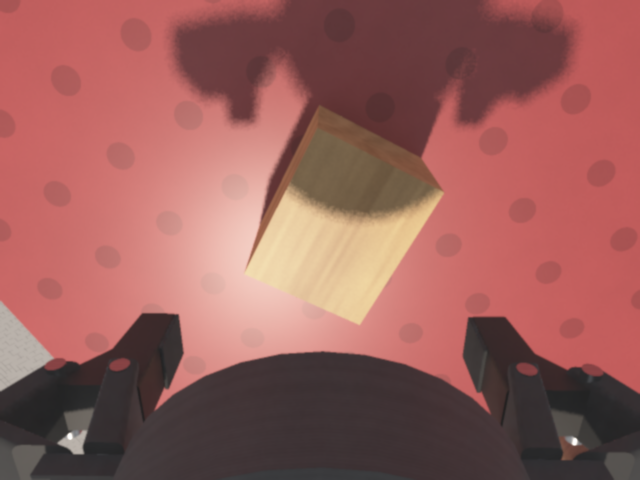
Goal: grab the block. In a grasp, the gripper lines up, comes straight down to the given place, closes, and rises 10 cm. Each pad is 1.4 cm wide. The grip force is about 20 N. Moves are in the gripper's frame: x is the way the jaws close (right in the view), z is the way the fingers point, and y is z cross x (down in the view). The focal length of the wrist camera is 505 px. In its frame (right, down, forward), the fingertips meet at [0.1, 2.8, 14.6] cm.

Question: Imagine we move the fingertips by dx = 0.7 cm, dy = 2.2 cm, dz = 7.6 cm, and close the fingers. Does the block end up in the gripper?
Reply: No

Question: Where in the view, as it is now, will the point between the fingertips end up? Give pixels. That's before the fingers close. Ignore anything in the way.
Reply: [340, 278]

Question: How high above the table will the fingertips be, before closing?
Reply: 2.2 cm

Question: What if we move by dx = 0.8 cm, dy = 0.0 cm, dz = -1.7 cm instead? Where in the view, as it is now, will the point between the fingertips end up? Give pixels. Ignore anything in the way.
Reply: [353, 373]

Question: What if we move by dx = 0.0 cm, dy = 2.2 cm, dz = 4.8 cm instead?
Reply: [323, 312]

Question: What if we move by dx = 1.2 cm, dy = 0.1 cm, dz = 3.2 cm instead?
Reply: [358, 284]
